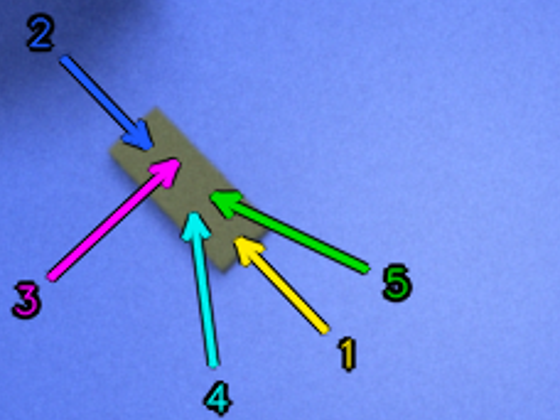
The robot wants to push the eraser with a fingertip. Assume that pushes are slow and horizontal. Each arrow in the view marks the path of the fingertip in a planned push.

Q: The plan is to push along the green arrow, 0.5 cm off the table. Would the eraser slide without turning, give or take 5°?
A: Yes.
